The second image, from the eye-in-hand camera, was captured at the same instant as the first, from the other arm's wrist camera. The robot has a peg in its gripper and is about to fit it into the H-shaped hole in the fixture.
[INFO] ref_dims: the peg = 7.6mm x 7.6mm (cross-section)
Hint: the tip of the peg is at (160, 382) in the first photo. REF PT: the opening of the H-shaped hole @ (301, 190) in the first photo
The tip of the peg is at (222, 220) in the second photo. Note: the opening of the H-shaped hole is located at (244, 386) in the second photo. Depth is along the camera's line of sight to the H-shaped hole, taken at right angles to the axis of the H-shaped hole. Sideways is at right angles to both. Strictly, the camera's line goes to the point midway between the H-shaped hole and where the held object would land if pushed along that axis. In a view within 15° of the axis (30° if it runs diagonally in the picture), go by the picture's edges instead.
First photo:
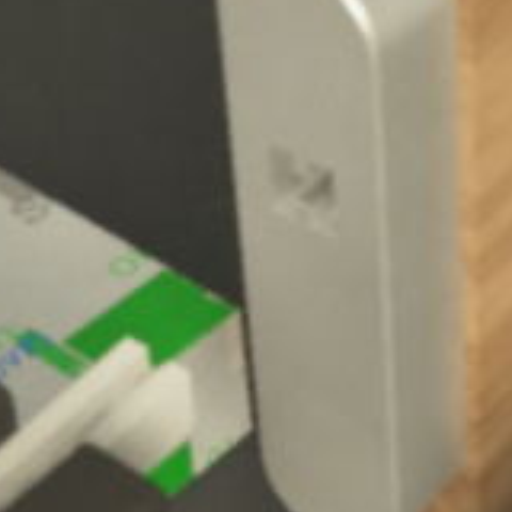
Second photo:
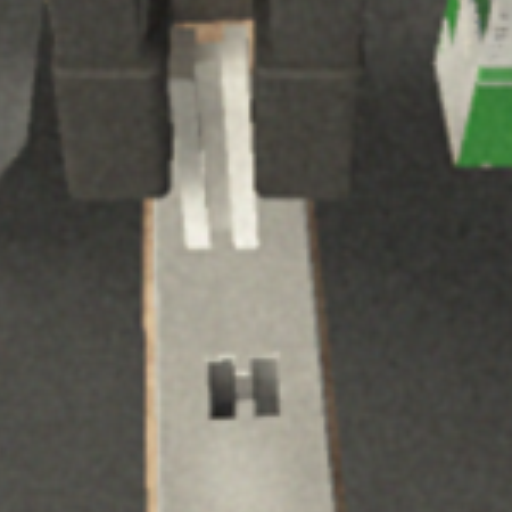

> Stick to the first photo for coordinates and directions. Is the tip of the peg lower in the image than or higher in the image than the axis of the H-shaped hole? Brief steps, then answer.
Leading end at (160, 382), H-shaped hole at (301, 190)
Gap along the axis ≈ 23.0 mm
Pushed straight in, it lands at (315, 246)
Its miss has a component of 51.6 px down in the image
Scale that way ≈ 9.57 px/mm
Offset = 51.6 / 9.57 = 5.4 mm
=> lower
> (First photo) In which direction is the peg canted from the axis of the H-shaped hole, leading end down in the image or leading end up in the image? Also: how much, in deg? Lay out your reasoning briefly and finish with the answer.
Leading end at (160, 382)
10 mm back along its center line: (84, 452)
If it were straight, that would be at (83, 450)
The difference has a component of 2.3 px down in the image
At about 10.91 px/mm, that's 2.3 / 10.91 = 0.2 mm
Its rear end leans asin(0.2 / 10) = 1° that way, so its leading end points up in the image
=> up, 1°
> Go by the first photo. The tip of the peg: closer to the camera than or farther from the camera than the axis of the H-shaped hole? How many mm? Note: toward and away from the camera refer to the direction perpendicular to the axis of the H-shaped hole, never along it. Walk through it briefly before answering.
The first photo: leading end at (160, 382), H-shaped hole at (301, 190)
The second photo: leading end at (222, 220), H-shaped hole at (244, 386)
Let g be the gap along the axis, d the offset away from the first photo's camera, and s the offset downward in the first photo
s ≈ 5.4 mm
In the first photo it looks 21.4 mm out along the axis: 0.82 g + 0.57 d - 0.01 s = 21.4
In the second photo it looks -1.4 mm across the axis (right is positive): 0.61 d - 0.79 s = -1.4
Solving: g = 22.9 mm, d = 4.7 mm
=> farther, 4.7 mm
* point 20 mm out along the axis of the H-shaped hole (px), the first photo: (164, 304)
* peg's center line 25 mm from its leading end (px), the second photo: (209, 57)
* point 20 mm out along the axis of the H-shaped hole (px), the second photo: (238, 286)
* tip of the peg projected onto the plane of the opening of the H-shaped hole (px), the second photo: (230, 339)
